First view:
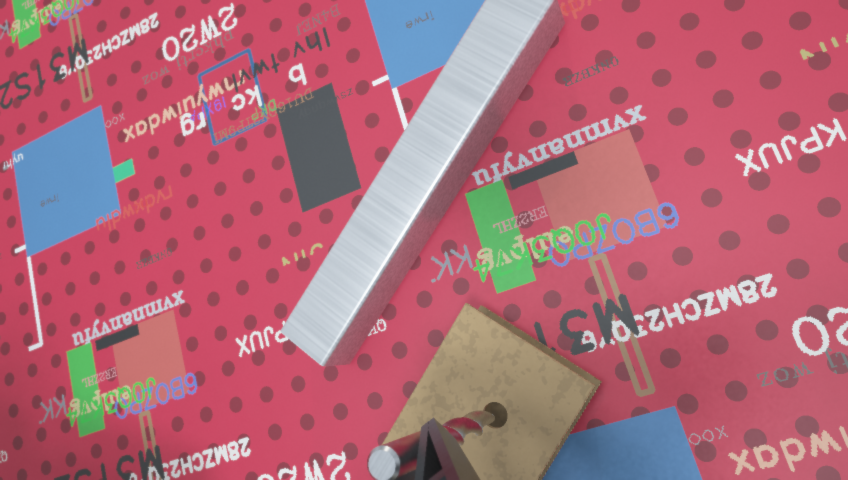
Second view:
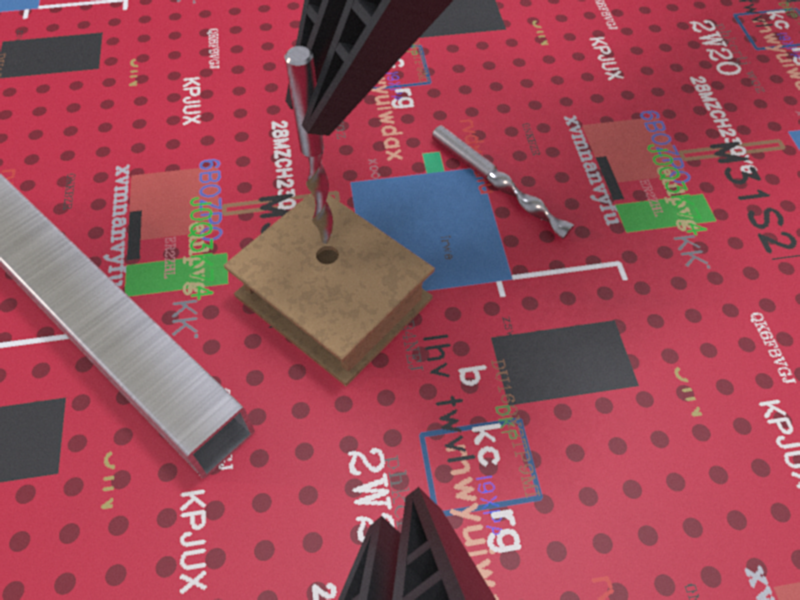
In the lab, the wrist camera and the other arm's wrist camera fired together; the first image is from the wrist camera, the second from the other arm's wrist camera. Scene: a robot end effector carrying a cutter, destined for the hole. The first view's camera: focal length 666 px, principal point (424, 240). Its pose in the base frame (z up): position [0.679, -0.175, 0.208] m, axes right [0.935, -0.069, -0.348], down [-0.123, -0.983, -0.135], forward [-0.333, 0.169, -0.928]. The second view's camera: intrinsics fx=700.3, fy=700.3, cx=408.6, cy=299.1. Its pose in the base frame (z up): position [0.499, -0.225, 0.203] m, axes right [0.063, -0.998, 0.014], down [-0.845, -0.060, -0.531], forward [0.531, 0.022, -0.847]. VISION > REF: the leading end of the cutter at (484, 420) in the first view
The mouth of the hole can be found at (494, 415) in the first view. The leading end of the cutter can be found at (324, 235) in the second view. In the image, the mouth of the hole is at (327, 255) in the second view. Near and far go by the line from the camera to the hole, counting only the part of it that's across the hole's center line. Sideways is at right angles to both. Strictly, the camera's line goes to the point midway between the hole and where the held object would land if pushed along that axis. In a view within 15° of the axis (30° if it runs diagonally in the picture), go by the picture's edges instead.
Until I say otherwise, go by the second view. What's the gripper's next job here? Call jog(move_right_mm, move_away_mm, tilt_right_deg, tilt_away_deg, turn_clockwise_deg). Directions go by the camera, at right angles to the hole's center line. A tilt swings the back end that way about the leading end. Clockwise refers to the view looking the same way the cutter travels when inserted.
jog(-0.1, 0.3, 0, 0, 0)
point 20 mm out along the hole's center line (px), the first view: (475, 423)
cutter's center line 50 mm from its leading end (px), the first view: (418, 449)
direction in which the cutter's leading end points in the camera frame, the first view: [0.35, 0.13, 0.93]
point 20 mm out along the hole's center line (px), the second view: (321, 215)
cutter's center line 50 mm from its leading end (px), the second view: (307, 113)
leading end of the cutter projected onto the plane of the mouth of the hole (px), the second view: (327, 255)
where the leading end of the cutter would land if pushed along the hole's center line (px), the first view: (494, 415)

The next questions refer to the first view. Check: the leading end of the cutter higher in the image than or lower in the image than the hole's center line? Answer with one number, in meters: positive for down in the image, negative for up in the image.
+0.0001

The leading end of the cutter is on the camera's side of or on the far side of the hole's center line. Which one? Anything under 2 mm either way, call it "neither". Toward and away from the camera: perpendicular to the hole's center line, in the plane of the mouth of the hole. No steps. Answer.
neither
